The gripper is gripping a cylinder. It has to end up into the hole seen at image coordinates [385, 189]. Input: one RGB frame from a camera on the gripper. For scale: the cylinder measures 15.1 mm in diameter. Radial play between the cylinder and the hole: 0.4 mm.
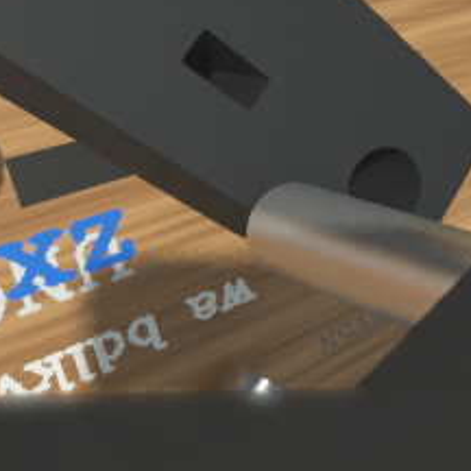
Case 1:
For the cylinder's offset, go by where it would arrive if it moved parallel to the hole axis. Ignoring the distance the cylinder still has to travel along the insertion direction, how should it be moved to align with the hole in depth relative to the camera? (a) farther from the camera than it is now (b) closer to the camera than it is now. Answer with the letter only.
a
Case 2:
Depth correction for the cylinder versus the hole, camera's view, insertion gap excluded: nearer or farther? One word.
farther
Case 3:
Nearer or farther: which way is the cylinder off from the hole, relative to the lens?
Nearer
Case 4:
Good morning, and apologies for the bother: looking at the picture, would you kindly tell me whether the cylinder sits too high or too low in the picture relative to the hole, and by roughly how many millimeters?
Too low, by 10.9 mm
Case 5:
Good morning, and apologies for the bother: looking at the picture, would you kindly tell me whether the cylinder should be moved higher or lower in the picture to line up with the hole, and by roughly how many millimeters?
Higher, by 10.9 mm
